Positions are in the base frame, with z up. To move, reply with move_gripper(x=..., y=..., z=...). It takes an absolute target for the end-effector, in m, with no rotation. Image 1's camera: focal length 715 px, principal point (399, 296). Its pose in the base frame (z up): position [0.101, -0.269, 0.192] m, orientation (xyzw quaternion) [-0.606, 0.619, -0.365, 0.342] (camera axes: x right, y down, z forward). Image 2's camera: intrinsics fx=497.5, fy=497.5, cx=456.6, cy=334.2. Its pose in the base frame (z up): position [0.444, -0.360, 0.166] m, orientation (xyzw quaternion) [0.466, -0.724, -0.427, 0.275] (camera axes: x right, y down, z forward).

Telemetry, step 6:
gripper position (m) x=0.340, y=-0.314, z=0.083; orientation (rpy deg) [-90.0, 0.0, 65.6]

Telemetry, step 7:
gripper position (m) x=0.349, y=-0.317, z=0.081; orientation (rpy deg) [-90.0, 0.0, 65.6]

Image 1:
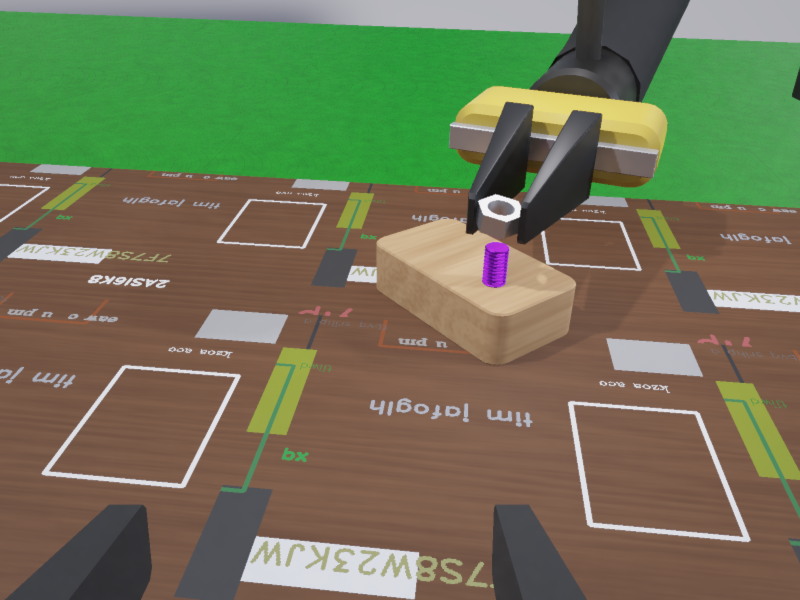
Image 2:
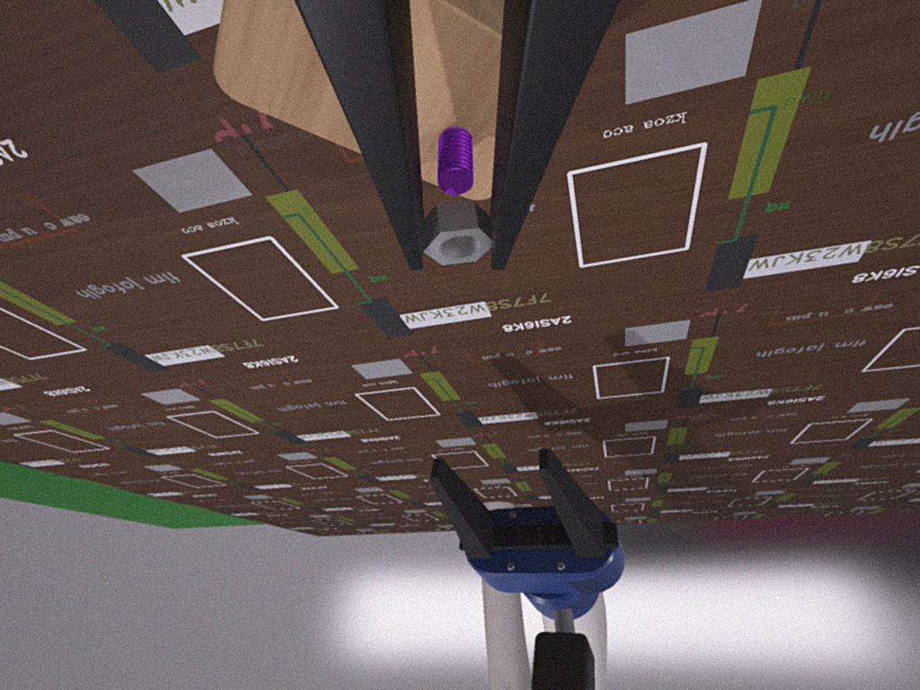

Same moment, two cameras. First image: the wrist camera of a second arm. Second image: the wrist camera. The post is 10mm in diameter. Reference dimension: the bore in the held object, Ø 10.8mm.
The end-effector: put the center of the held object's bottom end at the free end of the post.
move_gripper(x=0.352, y=-0.318, z=0.071)
